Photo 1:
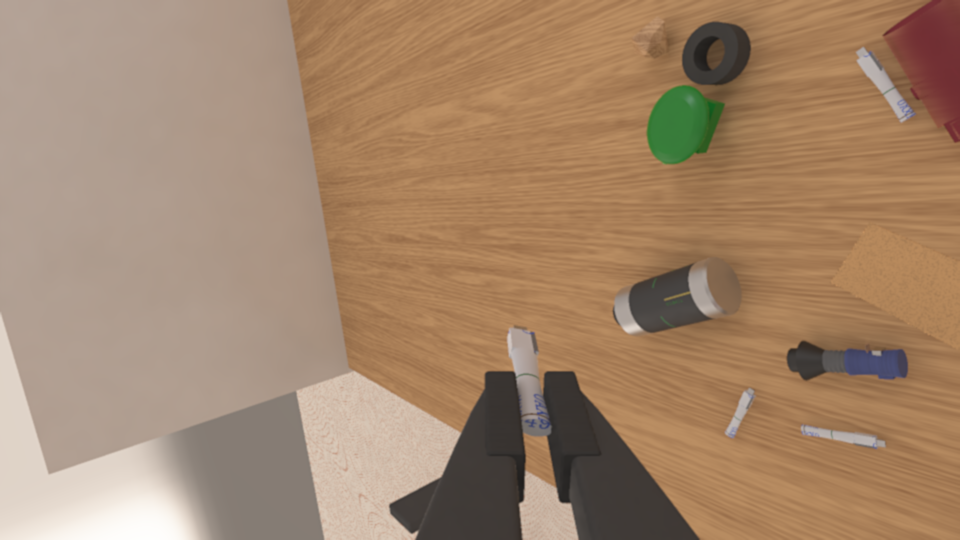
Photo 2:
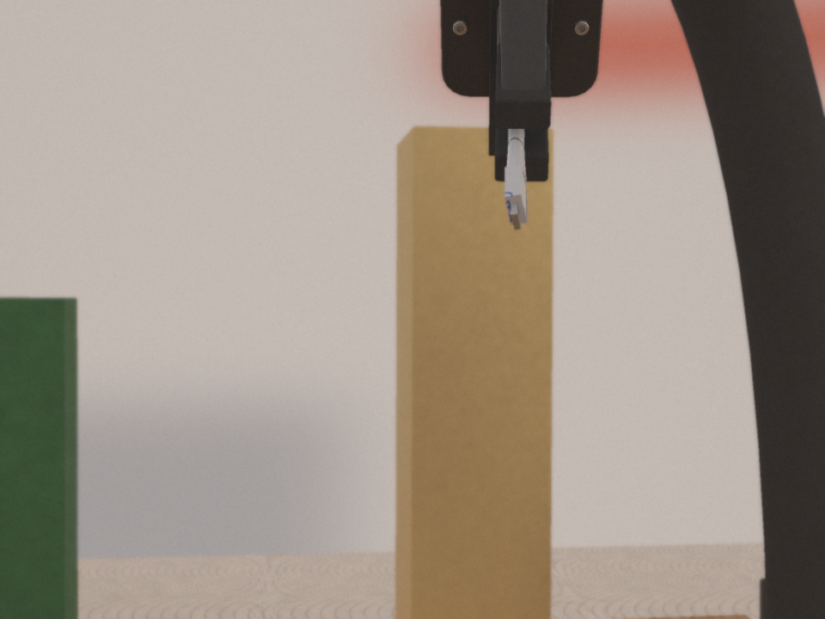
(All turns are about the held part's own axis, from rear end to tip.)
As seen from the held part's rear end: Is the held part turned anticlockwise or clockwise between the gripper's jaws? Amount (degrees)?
12 degrees clockwise
